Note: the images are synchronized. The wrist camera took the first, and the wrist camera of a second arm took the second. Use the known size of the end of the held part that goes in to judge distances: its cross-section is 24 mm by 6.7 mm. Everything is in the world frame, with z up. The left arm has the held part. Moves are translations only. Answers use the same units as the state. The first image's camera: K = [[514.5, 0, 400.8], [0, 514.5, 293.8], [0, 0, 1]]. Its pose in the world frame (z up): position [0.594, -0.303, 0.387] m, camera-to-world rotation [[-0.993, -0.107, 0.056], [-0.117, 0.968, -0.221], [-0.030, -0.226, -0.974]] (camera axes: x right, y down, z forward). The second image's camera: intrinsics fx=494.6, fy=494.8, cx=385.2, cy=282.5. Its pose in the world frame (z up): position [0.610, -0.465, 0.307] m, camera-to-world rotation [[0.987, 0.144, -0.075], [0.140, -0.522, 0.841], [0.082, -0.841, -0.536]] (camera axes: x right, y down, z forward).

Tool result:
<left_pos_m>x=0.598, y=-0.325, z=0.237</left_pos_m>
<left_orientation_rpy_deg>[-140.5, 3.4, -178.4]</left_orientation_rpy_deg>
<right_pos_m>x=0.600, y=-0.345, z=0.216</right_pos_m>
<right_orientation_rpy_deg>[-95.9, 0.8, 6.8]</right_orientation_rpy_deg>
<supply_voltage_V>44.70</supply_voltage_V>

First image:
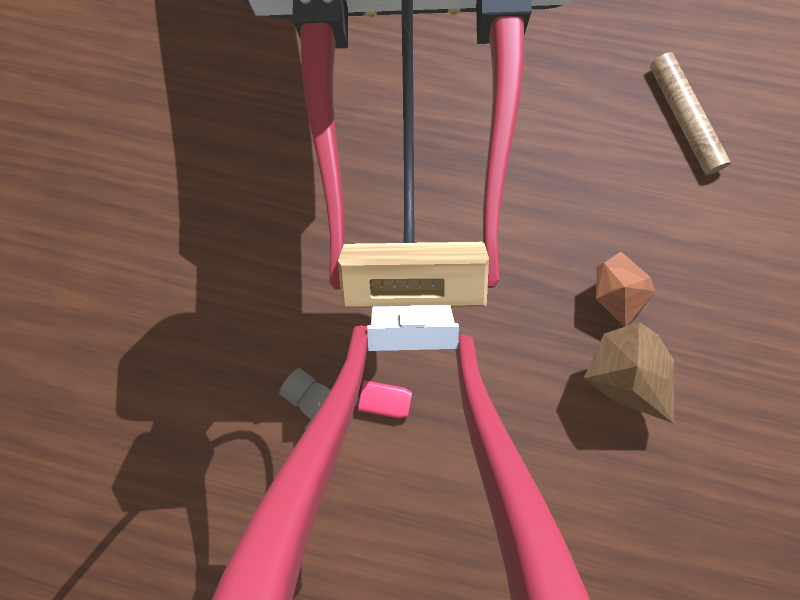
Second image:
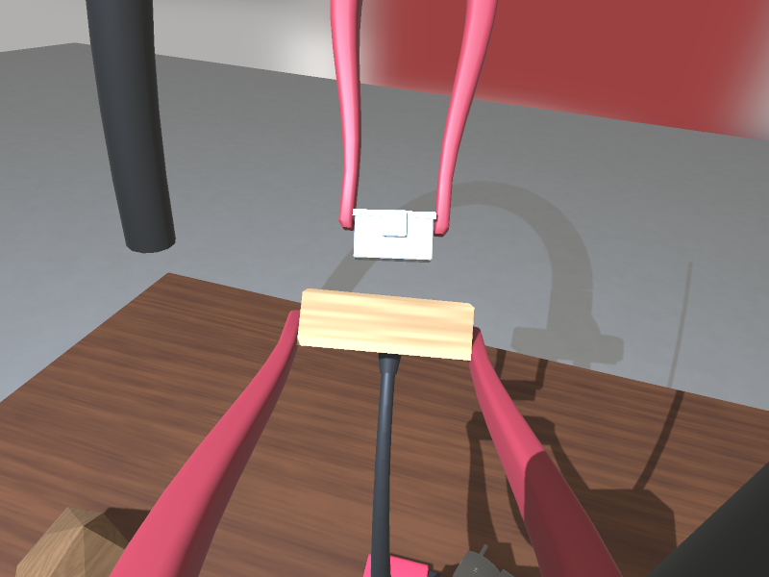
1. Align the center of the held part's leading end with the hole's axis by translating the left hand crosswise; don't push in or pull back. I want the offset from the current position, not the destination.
x=0.002, y=-0.002, z=0.002

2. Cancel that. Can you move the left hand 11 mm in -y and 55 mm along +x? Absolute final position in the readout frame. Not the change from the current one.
x=0.653, y=-0.336, z=0.237
